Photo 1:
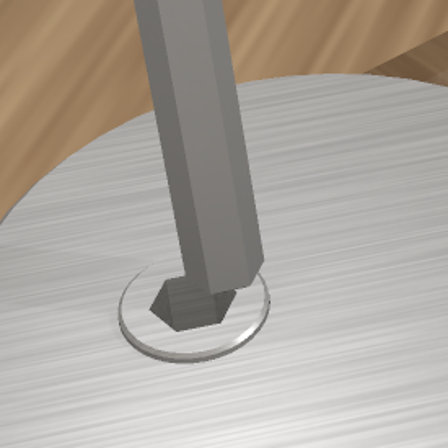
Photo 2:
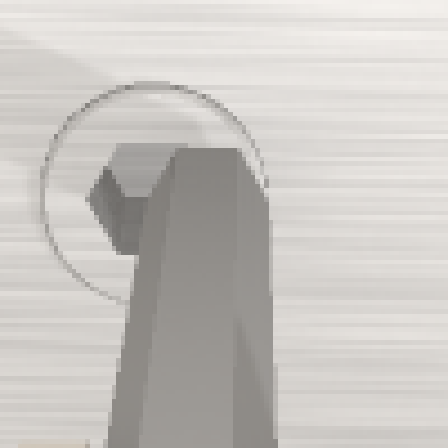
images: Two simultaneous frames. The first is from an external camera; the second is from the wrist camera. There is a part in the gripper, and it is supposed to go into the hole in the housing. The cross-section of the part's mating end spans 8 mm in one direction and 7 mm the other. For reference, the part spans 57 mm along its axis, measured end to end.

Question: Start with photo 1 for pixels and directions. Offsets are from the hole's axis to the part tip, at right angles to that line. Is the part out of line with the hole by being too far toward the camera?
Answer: No

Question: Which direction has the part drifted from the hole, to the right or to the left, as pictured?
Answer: It has drifted to the right.

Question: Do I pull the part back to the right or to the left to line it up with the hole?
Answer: left

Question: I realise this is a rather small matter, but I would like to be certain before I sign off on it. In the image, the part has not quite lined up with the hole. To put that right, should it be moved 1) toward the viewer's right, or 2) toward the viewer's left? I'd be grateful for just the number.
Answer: 2

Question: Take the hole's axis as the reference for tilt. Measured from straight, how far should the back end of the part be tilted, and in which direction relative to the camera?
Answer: 5.2°, toward the camera
